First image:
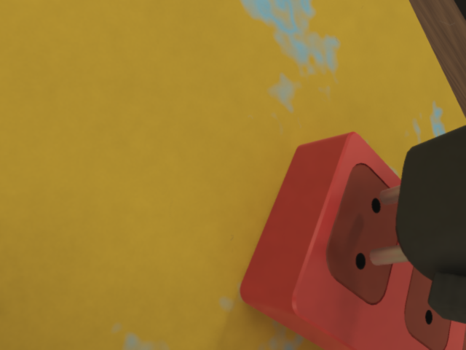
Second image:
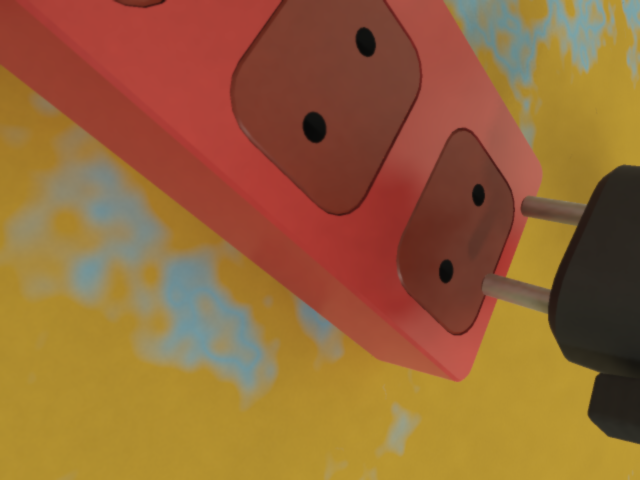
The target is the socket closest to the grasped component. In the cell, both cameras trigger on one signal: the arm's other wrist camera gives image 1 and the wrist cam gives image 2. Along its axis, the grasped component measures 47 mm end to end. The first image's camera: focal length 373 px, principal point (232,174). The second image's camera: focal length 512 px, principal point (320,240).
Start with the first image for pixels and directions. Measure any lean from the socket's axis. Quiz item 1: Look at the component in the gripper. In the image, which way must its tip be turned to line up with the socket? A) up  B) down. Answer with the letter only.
A

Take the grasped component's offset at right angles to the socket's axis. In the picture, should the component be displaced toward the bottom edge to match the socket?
Yes

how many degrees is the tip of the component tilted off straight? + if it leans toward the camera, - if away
-6°

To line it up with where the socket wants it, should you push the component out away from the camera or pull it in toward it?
Push out

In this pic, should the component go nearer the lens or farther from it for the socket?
Farther
